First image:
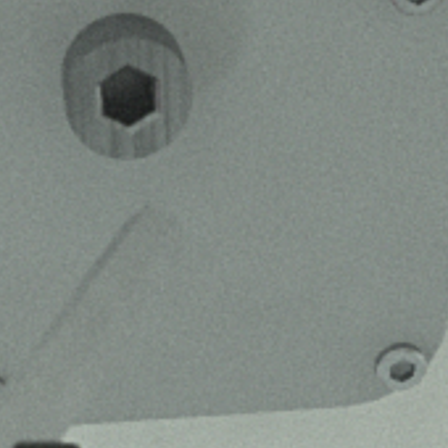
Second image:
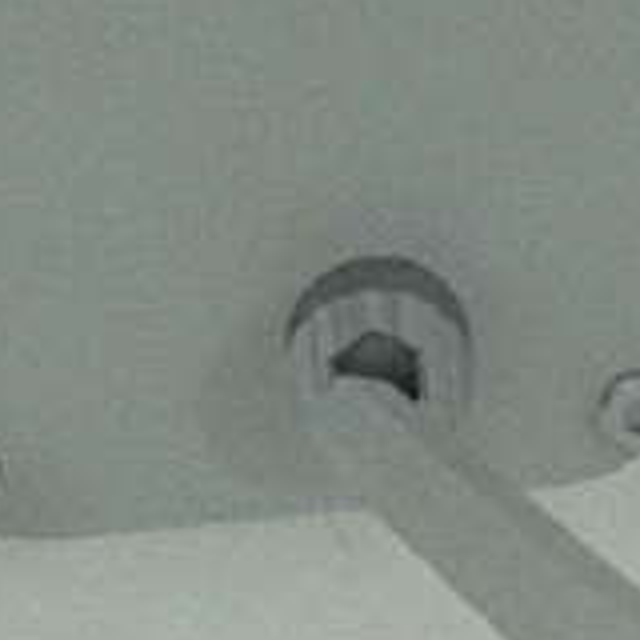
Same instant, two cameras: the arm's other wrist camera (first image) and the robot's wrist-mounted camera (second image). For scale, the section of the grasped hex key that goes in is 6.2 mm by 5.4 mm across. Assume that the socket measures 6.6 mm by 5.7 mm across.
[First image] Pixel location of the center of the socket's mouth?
(128, 100)
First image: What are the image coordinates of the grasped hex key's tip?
(155, 233)
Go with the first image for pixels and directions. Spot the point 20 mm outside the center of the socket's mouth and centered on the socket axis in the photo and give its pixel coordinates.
(144, 174)
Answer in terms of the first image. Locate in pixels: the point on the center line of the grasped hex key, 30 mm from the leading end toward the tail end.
(52, 383)
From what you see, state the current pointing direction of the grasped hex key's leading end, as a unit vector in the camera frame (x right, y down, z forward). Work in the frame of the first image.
[0.39, -0.47, 0.79]
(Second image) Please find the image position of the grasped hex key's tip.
(351, 419)
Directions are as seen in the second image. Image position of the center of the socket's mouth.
(377, 383)
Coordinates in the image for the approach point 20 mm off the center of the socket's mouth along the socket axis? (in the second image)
(374, 491)
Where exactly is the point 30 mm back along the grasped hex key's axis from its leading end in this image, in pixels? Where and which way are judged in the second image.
(556, 601)
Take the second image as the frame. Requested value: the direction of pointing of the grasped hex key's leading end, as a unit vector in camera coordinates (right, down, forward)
[-0.39, -0.19, 0.90]
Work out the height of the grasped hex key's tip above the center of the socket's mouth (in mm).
21.6 mm
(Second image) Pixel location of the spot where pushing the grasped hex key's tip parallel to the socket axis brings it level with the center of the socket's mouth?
(357, 309)
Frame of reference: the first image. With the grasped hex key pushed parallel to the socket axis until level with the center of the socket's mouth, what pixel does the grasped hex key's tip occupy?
(138, 147)
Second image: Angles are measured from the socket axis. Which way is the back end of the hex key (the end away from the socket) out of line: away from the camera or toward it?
Toward it
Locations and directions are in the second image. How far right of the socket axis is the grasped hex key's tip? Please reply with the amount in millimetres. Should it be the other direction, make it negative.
-1.6
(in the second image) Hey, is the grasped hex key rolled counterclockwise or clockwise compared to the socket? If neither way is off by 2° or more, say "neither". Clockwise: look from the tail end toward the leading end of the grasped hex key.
Counterclockwise
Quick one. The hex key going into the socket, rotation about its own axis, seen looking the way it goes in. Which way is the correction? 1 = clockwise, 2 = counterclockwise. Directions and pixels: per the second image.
1
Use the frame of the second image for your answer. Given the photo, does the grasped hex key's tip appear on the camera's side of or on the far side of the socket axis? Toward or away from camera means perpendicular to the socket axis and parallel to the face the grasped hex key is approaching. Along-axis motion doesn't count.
Camera's side
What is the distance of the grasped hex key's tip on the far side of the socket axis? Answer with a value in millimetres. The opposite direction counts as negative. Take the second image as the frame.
-5.2
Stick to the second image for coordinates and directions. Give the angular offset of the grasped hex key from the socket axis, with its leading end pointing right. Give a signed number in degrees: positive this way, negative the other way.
-21
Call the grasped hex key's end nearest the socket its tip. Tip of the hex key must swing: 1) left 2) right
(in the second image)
2
